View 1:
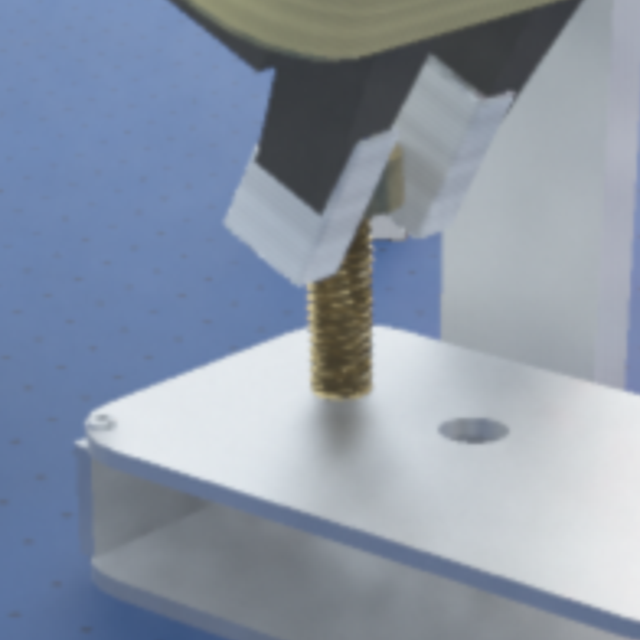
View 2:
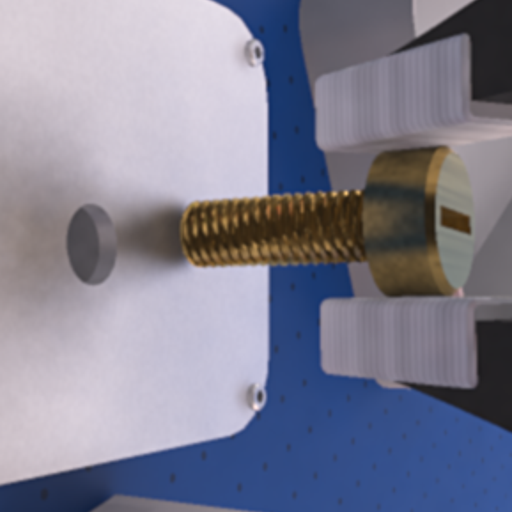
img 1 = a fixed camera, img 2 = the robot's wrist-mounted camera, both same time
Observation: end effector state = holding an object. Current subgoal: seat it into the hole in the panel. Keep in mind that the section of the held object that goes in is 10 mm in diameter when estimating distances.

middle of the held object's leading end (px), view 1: (341,390)
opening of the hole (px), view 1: (473,430)
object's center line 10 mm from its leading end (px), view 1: (340,326)
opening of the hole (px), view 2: (92,244)
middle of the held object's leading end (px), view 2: (196,234)
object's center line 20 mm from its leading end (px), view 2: (324,227)
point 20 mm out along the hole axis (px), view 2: (228,237)
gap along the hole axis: 1.4 mm
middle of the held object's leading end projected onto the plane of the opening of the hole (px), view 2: (187,234)
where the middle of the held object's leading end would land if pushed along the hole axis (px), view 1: (341,399)

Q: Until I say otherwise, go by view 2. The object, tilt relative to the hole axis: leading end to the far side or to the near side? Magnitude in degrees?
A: near side, 1°

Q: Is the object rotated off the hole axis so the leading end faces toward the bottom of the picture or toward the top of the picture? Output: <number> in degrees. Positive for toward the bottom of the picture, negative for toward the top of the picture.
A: 0

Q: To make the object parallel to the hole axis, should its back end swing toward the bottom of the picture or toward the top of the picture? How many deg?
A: 0°

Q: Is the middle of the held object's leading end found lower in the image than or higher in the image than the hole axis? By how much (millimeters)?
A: higher, 0.6 mm

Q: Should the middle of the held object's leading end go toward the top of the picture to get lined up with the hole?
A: no

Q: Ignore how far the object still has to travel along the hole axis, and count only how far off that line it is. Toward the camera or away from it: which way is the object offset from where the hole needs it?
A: Away

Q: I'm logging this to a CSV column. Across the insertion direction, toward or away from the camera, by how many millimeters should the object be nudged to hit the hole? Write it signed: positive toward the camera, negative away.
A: 22.7
